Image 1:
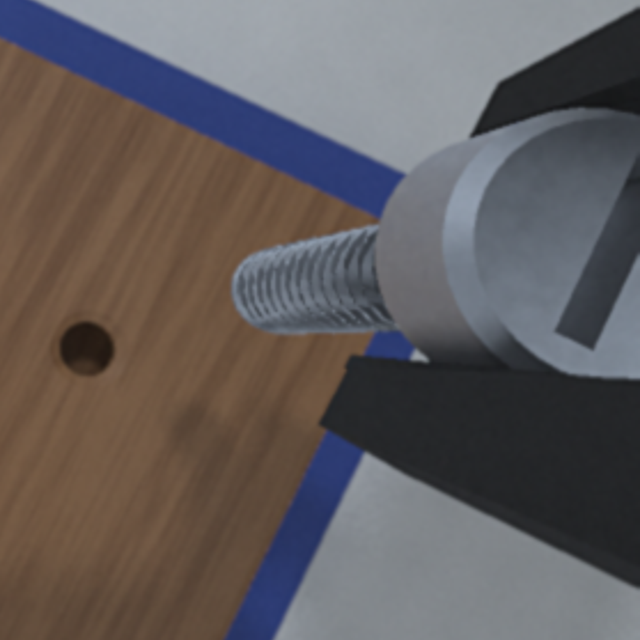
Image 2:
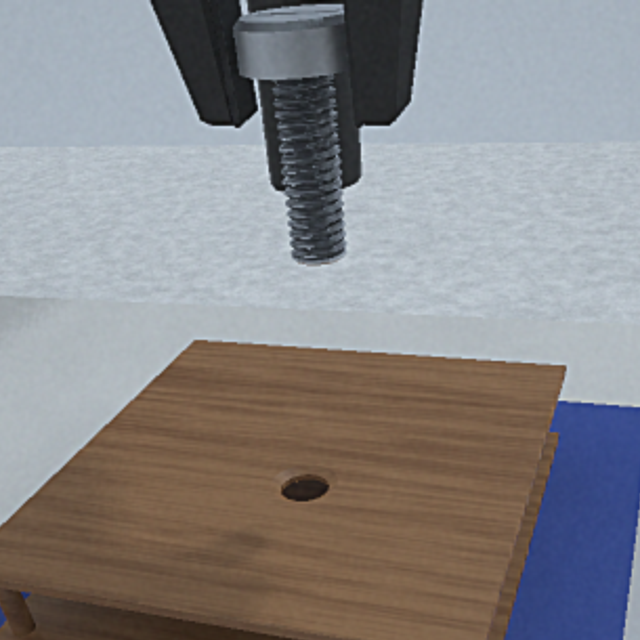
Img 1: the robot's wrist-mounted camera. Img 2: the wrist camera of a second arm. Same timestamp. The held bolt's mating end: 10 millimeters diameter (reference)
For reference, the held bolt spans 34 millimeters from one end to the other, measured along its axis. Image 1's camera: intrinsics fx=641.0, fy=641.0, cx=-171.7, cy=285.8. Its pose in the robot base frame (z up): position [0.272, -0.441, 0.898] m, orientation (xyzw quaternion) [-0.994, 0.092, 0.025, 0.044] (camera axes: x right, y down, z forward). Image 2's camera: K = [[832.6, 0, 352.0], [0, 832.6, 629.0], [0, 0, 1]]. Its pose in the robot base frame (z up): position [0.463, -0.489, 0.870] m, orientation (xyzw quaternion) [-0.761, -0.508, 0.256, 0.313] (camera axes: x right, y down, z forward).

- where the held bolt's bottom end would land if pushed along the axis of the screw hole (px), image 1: (114, 310)

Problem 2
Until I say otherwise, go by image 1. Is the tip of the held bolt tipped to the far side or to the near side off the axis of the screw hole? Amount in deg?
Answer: 0°
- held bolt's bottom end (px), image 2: (319, 255)
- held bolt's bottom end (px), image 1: (272, 291)
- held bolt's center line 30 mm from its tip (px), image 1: (546, 258)
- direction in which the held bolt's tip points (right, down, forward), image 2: [0.07, 0.74, 0.67]

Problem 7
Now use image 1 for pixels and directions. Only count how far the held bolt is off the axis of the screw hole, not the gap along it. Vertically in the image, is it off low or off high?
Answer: High

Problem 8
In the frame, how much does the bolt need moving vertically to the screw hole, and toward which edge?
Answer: 7 mm, toward the bottom edge
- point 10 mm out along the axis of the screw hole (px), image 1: (109, 349)
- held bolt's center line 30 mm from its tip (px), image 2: (299, 47)
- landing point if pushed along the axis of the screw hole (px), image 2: (341, 489)
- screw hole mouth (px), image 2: (304, 482)
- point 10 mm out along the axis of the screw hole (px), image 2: (298, 441)
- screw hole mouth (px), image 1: (89, 349)

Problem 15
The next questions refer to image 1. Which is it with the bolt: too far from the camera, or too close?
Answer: Too far from the camera, 5 mm.
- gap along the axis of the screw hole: 4.8 cm

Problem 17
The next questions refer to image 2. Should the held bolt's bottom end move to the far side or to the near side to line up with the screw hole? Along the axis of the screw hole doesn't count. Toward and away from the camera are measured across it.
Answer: far side
